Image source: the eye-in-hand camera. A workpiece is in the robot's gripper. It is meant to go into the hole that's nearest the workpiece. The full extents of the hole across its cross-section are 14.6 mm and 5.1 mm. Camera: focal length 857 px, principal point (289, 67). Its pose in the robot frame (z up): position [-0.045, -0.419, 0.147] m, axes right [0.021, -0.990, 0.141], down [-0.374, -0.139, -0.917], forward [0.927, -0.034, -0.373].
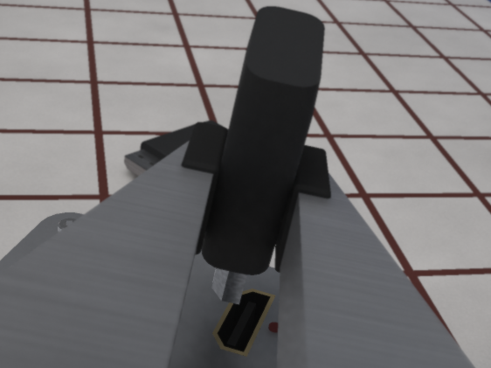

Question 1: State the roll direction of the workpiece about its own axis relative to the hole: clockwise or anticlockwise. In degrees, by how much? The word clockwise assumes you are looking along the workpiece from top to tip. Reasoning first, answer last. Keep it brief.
Across its tip, its midline runs from (216, 265) to (244, 271)
Matched to the hole, that would run from (216, 262) to (243, 273)
So it's rolled about 13° anticlockwise
So: Anticlockwise, 13°
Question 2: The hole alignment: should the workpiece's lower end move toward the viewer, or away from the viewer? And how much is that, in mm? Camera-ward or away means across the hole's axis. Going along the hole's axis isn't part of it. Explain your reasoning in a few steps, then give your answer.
Tip at (230, 268), hole at (242, 318)
Gap along the axis ≈ 8.4 mm
Pushed straight in, it lands at (224, 311)
Its miss has a component of 4.3 px away from the viewer
Scale that way ≈ 4.07 px/mm
Offset = 4.3 / 4.07 = 1.1 mm
So: Toward, 1.1 mm
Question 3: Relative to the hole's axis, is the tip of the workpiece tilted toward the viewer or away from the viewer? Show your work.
If it were straight, the workpiece would be seen about 55° from end-on
It's seen about 44° from end-on
Its top leans 55 - 44 = 11° toward the viewer, so its tip points away from the viewer
So: Away
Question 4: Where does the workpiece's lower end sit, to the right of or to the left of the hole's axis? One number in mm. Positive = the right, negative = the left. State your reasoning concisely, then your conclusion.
Tip at (230, 268), hole at (242, 318)
Gap along the axis ≈ 8.4 mm
Pushed straight in, it lands at (224, 311)
Its miss has a component of 19.3 px to the left
Scale that way ≈ 6.29 px/mm
Offset = 19.3 / 6.29 = 3.1 mm
So: -3.1
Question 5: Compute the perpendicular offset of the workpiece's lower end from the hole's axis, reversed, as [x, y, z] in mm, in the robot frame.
[-1.1, -3.1, 0.0]
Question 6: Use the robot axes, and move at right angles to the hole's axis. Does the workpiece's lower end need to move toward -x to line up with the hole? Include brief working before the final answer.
Move to the right ≈ 3.1 mm, along [-0.01, -1.00, 0.00]
Move away from the viewer ≈ -1.0 mm, along [1.00, -0.01, 0.00]
x: 3.1 × -0.01 + -1.0 × 1.0 = -1.0 mm
So: Yes
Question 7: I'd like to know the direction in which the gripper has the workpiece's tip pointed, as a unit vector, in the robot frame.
[0.19, 0.08, -0.98]
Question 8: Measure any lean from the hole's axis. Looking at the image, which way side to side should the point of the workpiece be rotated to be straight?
Right
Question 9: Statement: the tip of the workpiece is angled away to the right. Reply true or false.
false
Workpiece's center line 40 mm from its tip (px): (284, 57)
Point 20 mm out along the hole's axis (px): (258, 211)
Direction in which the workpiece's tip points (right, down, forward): [-0.21, 0.81, 0.54]
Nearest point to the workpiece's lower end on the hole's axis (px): (249, 274)
